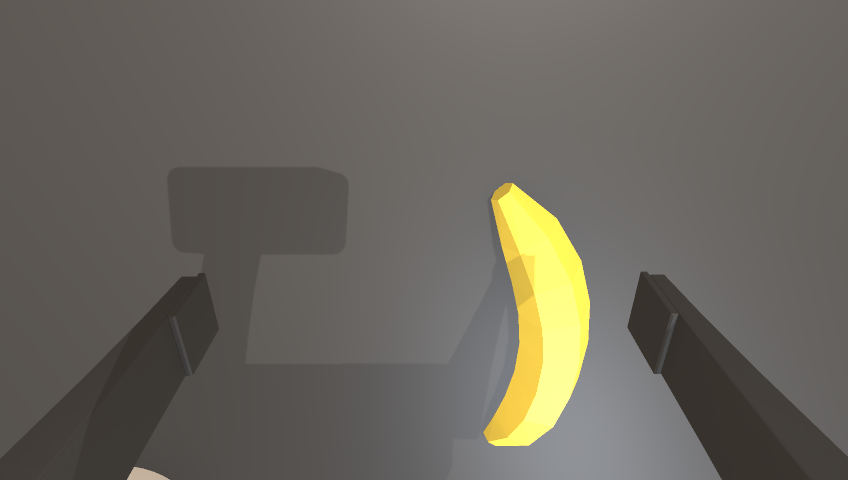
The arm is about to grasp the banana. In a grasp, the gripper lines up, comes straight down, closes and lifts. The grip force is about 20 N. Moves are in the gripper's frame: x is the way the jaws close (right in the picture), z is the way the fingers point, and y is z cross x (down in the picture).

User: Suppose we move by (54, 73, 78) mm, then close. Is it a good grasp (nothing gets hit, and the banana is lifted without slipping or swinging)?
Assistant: Yes

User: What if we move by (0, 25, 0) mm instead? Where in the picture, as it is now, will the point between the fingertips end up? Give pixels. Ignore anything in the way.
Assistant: (423, 383)

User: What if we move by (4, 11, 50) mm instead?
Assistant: (435, 238)

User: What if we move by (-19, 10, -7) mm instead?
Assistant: (339, 355)

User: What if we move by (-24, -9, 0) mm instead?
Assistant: (309, 267)
